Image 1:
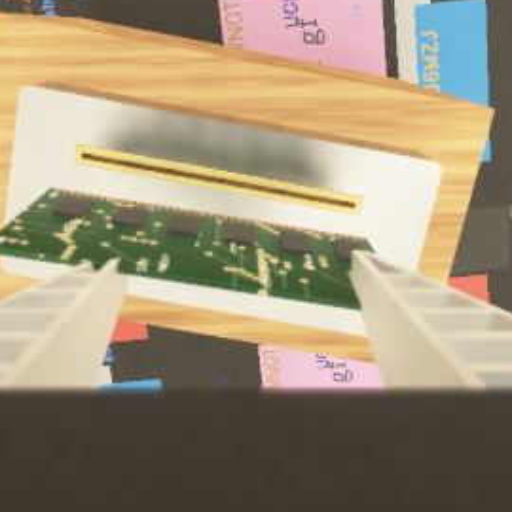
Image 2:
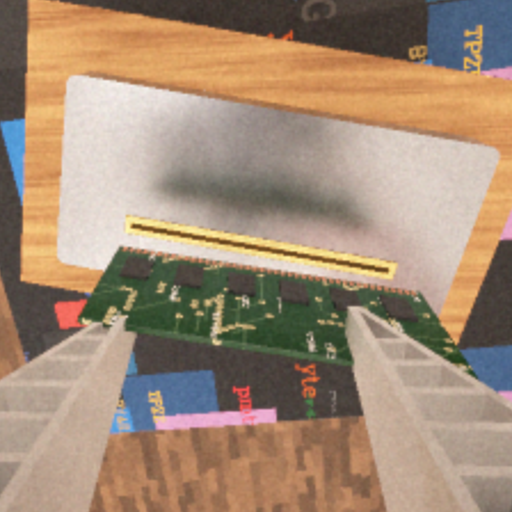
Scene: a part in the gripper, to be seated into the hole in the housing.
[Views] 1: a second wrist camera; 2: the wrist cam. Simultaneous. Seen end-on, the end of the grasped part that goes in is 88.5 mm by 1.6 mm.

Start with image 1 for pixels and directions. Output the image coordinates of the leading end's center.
(209, 215)
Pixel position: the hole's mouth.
(219, 180)
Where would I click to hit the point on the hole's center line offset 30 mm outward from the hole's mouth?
(216, 206)
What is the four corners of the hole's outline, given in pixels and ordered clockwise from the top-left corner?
(87, 153), (350, 201), (349, 207), (86, 159)
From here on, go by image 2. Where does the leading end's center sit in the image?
(268, 270)
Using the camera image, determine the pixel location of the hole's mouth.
(259, 248)
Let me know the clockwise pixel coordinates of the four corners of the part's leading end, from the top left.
(127, 246), (412, 290), (411, 295), (126, 251)
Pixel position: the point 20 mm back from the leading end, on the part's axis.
(271, 298)
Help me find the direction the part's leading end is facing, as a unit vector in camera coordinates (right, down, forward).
[0.08, -0.43, 0.90]
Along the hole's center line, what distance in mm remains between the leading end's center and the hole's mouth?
28.7 mm
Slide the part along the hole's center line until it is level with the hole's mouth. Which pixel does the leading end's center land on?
(265, 239)
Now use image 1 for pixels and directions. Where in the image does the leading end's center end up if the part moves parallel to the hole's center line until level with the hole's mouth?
(213, 190)
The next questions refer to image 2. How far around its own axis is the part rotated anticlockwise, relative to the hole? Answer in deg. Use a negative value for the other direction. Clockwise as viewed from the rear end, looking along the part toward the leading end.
1
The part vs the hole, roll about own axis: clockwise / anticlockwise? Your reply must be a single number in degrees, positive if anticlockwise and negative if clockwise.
1
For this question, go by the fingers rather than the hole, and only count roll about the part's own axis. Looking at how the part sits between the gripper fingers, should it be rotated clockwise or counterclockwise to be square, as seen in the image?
Counterclockwise
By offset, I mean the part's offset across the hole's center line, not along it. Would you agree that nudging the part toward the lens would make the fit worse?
Yes
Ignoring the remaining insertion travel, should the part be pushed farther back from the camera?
Yes.
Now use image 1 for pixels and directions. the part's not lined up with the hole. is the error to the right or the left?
to the left
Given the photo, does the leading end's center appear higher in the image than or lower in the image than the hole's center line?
lower
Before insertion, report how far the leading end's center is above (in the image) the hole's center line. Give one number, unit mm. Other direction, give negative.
-3.1
